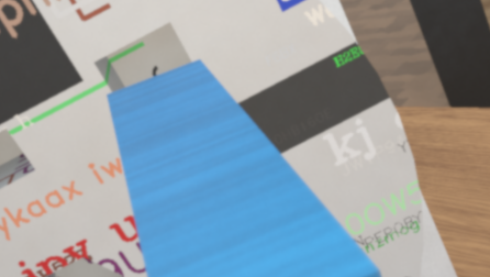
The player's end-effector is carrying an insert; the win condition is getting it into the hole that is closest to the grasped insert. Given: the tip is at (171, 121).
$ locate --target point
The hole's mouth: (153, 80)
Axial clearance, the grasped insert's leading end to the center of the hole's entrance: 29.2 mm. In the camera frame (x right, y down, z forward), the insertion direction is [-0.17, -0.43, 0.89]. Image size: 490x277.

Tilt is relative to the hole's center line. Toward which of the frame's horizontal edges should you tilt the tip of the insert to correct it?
Toward the top edge
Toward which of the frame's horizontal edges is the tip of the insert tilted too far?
Toward the bottom edge
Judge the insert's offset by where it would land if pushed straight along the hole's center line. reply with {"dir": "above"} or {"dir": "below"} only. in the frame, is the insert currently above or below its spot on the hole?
{"dir": "below"}
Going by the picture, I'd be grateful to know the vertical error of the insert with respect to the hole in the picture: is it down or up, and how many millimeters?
Down, 1 mm
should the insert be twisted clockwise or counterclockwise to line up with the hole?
counterclockwise
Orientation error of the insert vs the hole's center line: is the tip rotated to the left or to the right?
Left
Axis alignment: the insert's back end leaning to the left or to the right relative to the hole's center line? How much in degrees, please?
Right, 5.6°
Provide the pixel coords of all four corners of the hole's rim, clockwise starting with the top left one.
(93, 62), (170, 22), (211, 96), (138, 134)
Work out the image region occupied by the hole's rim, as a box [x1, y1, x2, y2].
[93, 22, 211, 134]
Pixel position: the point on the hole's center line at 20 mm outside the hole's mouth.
(154, 104)
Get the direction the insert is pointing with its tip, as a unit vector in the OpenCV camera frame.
[-0.27, -0.38, 0.88]
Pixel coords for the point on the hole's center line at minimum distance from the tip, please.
(155, 117)
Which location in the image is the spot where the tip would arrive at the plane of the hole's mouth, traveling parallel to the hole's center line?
(167, 83)
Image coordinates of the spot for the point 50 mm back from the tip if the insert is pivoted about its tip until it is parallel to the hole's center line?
(183, 229)
